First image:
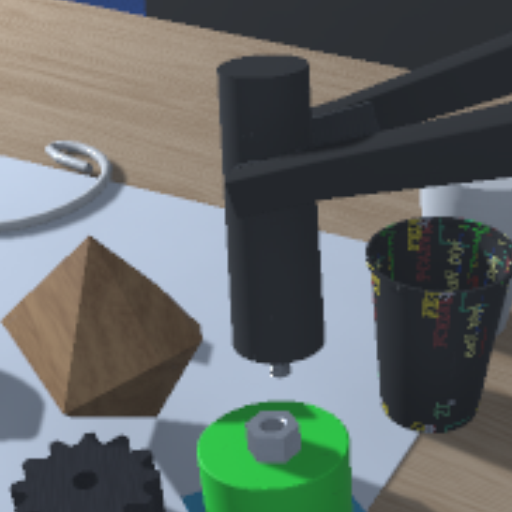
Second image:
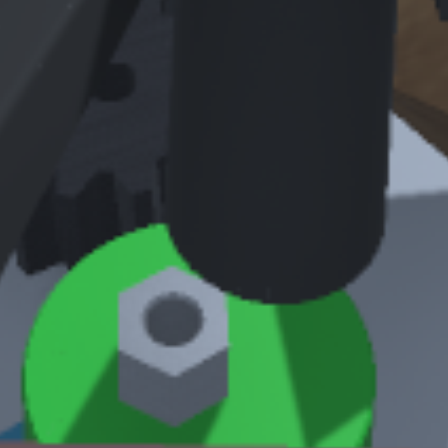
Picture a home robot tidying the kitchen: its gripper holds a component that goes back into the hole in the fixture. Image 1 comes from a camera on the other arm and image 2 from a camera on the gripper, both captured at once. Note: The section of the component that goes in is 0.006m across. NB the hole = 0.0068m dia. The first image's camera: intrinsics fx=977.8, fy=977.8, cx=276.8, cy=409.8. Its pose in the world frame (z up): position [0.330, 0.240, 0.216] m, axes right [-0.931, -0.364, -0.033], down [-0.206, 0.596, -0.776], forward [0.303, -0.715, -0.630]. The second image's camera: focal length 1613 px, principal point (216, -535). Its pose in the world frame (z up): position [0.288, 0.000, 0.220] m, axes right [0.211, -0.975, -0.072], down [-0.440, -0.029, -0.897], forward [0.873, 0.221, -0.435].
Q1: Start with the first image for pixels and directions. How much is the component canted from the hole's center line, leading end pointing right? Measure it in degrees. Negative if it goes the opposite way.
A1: -1

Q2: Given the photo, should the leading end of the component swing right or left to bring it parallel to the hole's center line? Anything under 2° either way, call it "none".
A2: none

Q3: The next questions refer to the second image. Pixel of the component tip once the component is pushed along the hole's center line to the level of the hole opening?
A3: (268, 329)

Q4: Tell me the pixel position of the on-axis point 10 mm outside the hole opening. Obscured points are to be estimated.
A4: (173, 259)

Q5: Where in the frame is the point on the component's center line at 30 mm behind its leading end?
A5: (281, 81)

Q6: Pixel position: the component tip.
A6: (270, 271)

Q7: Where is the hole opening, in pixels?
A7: (172, 319)

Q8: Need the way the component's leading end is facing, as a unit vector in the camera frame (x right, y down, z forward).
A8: [-0.03, 0.91, 0.40]

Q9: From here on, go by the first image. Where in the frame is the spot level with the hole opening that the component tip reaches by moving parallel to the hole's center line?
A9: (283, 401)

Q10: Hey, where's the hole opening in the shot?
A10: (272, 424)

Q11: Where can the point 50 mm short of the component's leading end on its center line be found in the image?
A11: (271, 207)

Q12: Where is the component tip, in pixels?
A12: (280, 373)

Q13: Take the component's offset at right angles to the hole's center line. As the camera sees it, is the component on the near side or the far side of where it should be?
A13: the far side

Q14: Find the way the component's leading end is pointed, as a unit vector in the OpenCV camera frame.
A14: [0.05, 0.84, 0.55]

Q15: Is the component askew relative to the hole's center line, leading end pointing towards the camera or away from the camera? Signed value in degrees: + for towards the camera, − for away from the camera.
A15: 0

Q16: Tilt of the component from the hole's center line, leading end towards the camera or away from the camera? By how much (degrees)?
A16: 0°

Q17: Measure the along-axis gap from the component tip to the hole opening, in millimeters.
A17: 9.7 mm
